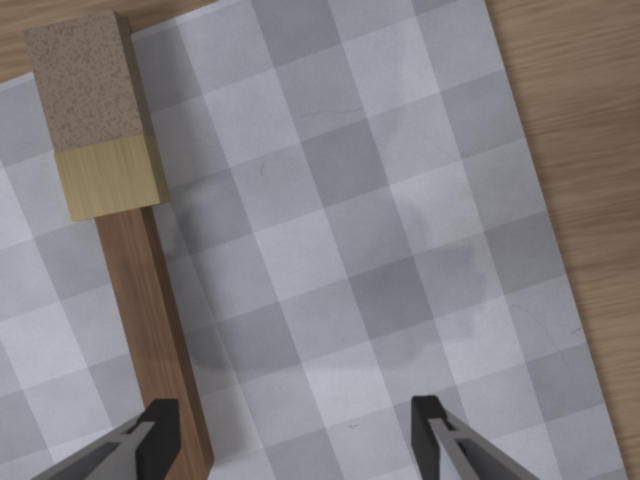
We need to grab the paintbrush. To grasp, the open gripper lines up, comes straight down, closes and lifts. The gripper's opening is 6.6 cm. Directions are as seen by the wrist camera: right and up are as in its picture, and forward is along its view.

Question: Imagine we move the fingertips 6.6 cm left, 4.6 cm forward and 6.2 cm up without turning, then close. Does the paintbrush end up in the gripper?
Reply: Yes.

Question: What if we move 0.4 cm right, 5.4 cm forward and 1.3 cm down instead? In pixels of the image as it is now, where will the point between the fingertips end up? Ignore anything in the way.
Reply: (311, 402)

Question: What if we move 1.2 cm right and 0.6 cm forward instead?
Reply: (335, 414)

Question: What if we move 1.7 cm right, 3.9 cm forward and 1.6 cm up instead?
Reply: (345, 339)

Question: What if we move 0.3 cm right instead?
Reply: (307, 422)
